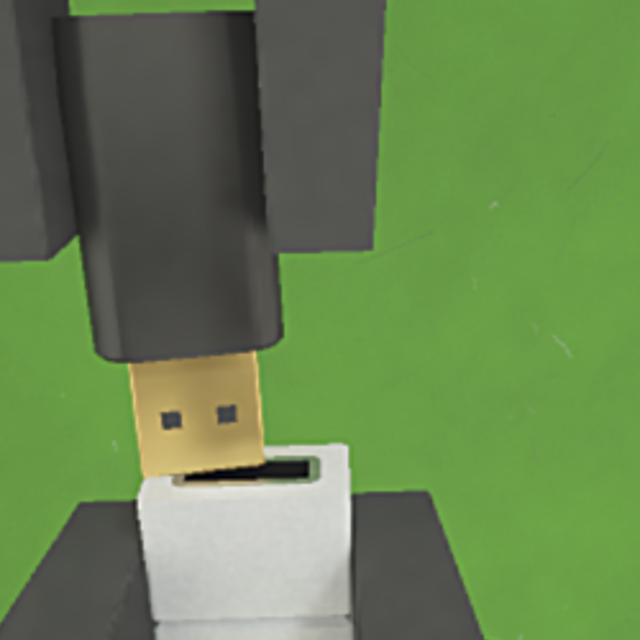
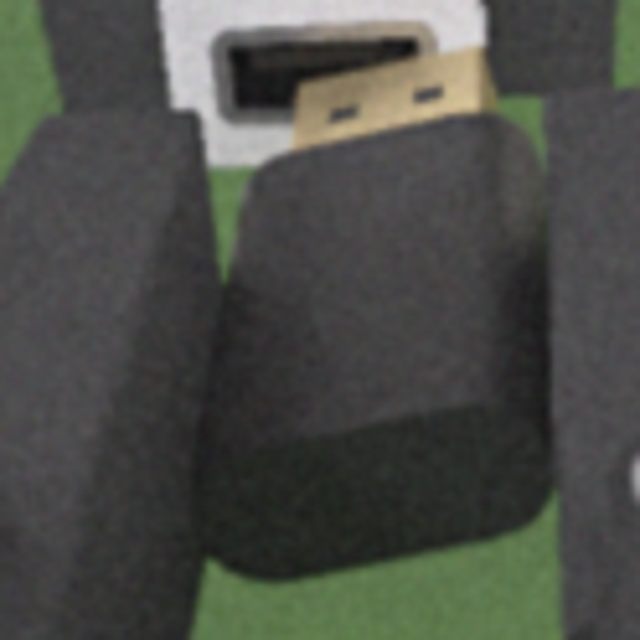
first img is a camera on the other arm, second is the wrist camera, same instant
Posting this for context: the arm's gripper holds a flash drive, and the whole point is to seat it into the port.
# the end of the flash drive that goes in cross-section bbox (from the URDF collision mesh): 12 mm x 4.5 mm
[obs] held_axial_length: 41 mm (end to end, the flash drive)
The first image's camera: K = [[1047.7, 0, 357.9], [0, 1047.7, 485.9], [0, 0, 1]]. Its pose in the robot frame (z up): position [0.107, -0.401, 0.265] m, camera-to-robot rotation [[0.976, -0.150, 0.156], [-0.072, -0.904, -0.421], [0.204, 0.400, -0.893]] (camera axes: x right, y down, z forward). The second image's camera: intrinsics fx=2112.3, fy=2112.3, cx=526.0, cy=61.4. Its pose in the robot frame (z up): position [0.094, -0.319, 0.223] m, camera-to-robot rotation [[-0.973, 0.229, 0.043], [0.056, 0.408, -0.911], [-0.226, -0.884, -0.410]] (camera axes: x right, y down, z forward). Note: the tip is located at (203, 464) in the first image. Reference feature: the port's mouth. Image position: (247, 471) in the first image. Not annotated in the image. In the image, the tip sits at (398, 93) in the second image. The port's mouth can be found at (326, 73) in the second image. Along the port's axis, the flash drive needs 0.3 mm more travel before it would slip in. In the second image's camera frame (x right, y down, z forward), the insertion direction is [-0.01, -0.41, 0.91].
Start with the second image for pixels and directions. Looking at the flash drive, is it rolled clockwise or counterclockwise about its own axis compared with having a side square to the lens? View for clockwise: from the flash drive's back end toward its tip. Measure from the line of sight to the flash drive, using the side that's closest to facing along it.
Counterclockwise
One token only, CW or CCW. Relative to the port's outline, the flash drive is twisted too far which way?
CCW
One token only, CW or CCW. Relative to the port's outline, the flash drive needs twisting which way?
CW
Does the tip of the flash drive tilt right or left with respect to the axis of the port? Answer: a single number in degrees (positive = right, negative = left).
-1
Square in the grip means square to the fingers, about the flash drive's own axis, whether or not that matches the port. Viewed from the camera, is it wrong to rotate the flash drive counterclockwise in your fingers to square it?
Yes
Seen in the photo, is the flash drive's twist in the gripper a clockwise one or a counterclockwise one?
It's a counterclockwise twist.
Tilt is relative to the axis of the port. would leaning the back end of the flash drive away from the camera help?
no
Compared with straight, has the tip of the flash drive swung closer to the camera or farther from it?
closer
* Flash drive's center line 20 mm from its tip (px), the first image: (182, 263)
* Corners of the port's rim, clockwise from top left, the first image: (188, 463), (310, 459), (309, 479), (182, 483)
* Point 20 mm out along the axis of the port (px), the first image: (232, 269)
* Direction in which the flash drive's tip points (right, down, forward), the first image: [0.04, 0.92, 0.39]
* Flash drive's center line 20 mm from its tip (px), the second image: (387, 258)
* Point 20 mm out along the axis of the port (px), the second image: (298, 225)
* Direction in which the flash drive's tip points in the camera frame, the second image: [-0.02, -0.44, 0.90]
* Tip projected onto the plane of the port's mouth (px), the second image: (398, 91)
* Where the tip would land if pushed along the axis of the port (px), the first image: (203, 466)
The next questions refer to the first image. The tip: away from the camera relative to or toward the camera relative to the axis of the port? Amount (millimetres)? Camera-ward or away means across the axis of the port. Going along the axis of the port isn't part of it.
2.0 mm away
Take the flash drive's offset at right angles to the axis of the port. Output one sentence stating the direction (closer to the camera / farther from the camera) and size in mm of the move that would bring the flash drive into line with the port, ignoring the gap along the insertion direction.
Move it 2.0 mm closer to the camera.
